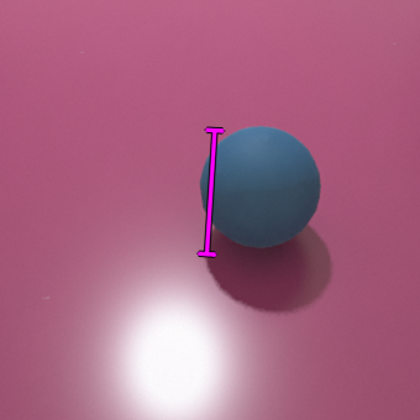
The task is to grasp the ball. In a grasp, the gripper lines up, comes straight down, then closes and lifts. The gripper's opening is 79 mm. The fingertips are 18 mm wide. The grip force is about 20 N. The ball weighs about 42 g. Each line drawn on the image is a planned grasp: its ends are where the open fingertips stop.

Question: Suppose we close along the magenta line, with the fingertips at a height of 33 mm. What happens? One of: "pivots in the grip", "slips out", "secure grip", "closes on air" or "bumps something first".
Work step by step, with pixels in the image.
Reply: Open fingertips: (206, 254) and (214, 130)
Way in: clear.
The fingers overlap it by 15 mm from their tips.
They meet a corner or a slope.
That's too steep for friction to hold.
Answer: slips out
